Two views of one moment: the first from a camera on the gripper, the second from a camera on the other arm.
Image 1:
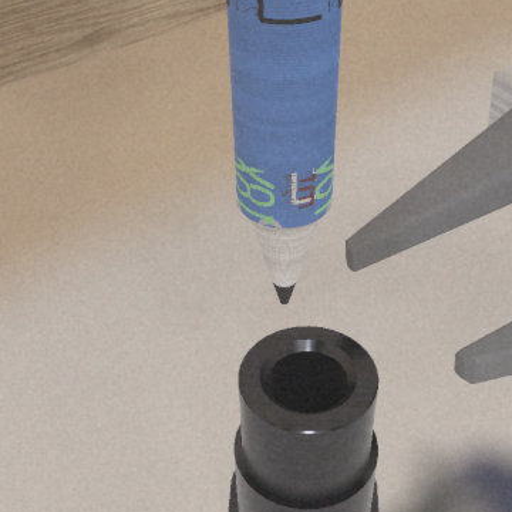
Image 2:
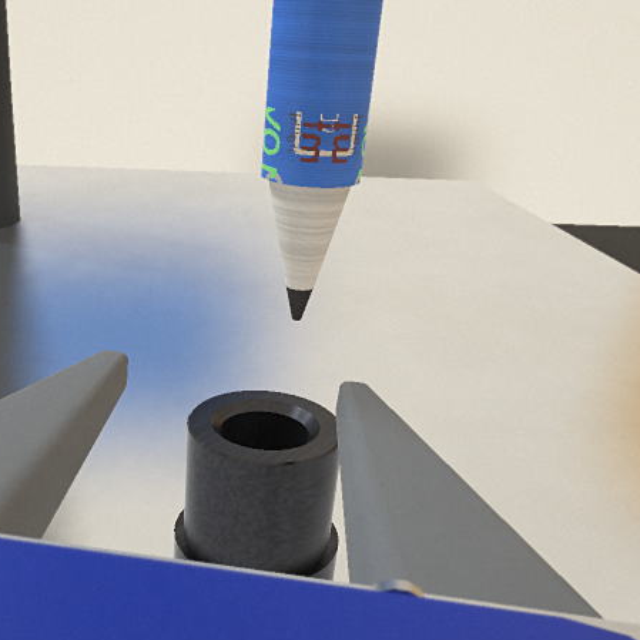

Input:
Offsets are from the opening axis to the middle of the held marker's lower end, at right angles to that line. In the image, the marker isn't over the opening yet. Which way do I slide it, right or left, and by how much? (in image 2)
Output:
Left, 4 mm
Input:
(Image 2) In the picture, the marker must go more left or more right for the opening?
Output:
More left
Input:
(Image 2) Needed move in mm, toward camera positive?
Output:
4 mm
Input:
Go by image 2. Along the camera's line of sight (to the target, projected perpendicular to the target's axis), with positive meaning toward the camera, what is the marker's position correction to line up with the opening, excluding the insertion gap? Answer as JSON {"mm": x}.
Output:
{"mm": 4}
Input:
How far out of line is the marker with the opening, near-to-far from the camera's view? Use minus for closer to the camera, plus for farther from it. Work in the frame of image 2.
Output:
+4 mm
